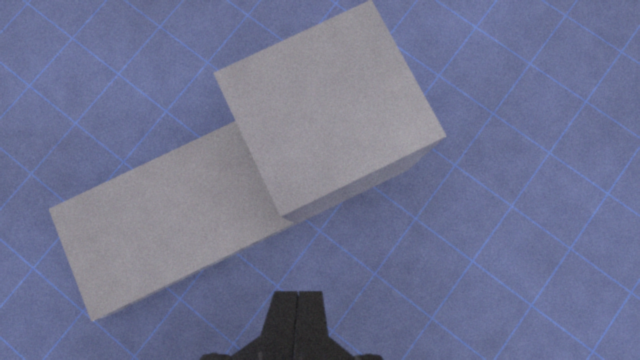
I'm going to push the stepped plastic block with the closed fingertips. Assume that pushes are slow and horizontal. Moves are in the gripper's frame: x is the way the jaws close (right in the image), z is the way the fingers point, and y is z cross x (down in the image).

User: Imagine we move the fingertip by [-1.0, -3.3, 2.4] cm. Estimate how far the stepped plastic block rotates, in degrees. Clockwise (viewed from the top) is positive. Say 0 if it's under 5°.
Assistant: 0

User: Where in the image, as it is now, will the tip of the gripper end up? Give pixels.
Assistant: [269, 182]

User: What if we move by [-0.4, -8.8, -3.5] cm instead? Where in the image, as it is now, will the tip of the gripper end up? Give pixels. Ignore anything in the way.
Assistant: [231, 49]

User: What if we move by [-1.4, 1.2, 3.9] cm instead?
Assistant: [272, 257]

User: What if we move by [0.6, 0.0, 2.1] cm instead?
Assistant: [319, 262]
